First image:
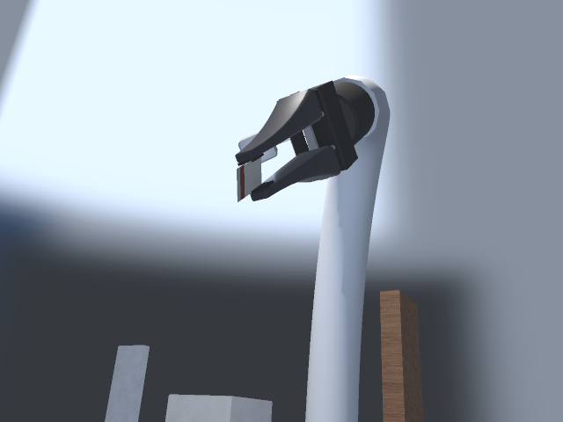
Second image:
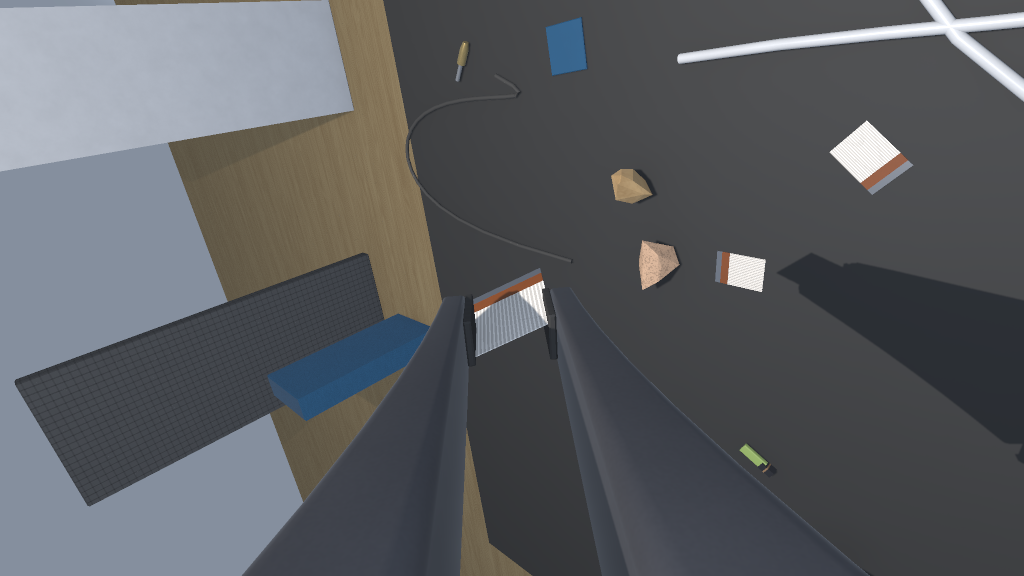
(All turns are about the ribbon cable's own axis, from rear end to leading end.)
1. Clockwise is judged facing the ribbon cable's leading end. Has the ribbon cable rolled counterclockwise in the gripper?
no
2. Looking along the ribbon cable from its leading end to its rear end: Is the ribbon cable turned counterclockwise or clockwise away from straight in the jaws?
clockwise
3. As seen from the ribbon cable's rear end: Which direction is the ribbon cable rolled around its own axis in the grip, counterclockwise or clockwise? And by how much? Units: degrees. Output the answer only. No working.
counterclockwise, 23 degrees
